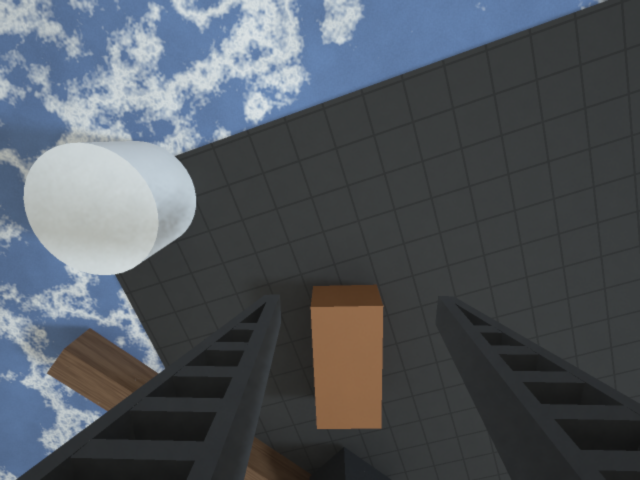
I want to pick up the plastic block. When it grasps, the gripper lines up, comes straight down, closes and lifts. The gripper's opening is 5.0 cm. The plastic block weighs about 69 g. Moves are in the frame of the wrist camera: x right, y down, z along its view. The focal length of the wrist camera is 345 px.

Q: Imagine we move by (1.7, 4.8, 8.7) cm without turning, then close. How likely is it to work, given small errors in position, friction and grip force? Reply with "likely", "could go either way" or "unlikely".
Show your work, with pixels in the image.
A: Open fingertips: (326, 362) and (414, 363)
Their height above the table: 1.7 cm
Way in: a finger hits the plastic block at (326, 364).
Answer: unlikely

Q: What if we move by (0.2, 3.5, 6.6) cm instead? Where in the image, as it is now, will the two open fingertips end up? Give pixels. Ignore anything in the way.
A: (298, 352) and (396, 353)

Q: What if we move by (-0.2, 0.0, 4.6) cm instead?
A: (288, 288) and (398, 289)
